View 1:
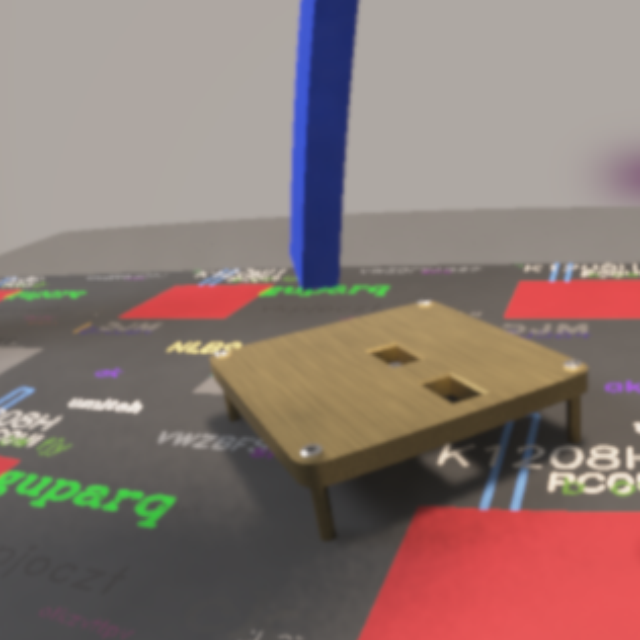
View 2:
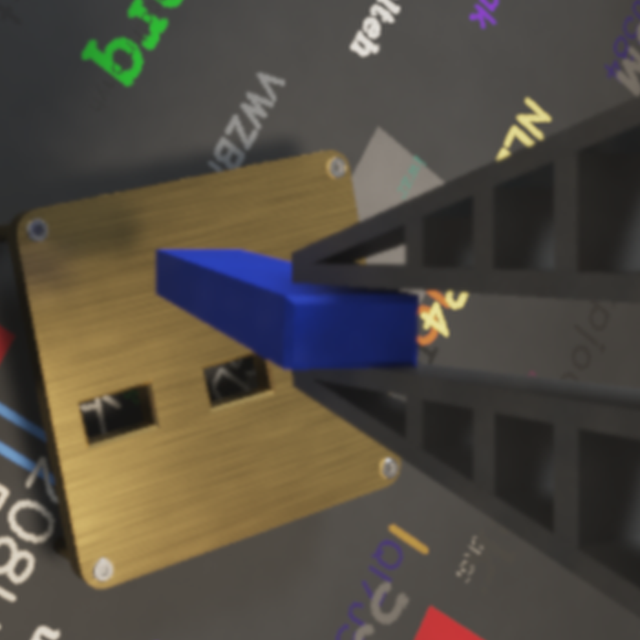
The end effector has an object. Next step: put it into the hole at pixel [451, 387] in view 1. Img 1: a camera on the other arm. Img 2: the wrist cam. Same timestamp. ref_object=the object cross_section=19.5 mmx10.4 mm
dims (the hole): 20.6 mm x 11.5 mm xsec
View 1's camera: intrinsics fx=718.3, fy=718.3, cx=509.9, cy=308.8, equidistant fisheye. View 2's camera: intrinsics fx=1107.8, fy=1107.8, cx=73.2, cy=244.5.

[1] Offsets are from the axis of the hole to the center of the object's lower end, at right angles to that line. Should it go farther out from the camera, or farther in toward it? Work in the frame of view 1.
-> Farther out from the camera, 10.4 mm.
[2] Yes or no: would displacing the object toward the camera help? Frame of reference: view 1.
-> No
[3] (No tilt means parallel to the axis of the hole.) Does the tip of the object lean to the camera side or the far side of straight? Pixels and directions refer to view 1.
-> It leans to the far side, by 17°.
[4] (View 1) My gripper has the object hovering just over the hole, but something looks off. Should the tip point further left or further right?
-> Further right.
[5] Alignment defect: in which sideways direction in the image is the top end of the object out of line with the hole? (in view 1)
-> Right
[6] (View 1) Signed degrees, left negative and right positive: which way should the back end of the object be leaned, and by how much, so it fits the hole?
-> -8°
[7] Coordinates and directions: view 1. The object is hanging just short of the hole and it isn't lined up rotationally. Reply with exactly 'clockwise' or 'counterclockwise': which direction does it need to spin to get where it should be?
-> counterclockwise
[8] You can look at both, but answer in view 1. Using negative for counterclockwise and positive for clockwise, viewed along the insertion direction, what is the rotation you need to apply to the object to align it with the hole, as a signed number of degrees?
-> -11°
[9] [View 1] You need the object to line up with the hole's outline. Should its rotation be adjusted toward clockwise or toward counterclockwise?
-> It should be adjusted toward counterclockwise.
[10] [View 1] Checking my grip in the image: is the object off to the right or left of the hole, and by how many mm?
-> Left, 37.4 mm
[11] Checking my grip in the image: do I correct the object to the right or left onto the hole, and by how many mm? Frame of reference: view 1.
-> Right, 37.4 mm
